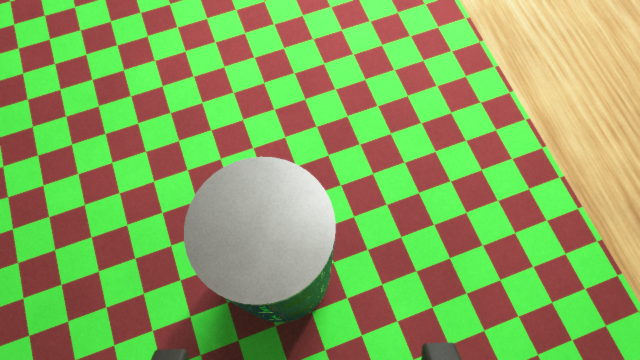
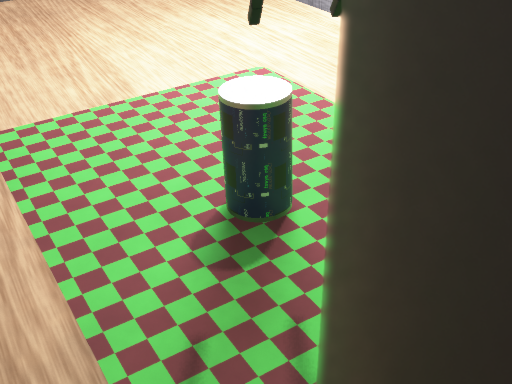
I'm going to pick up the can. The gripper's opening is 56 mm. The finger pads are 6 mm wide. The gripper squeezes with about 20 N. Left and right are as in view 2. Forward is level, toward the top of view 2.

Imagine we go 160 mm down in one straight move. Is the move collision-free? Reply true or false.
true
